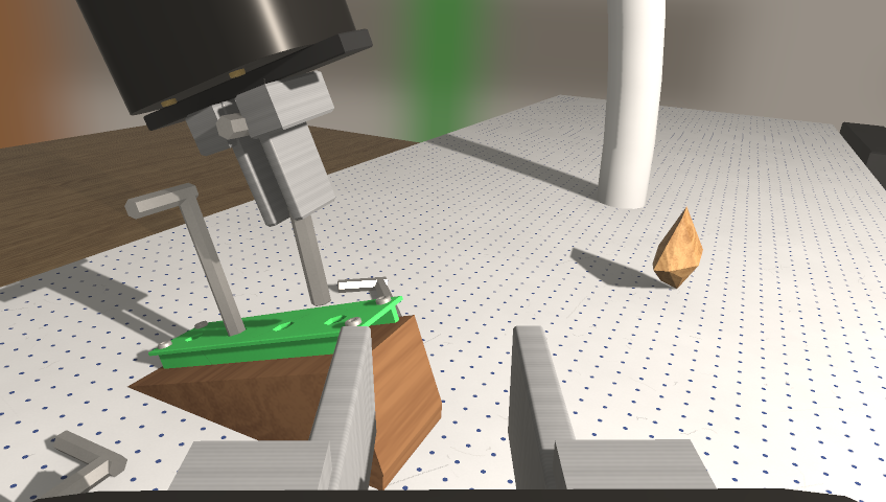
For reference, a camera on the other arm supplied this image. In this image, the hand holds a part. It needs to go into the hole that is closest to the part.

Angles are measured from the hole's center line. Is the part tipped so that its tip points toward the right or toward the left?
Its tip points toward the left.
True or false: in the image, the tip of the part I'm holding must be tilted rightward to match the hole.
True
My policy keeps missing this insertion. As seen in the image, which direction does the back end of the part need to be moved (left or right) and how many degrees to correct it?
Left, 5 degrees
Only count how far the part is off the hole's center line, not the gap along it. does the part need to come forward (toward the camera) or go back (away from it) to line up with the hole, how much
forward, 3.4 mm
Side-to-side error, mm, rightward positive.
-2.9 mm
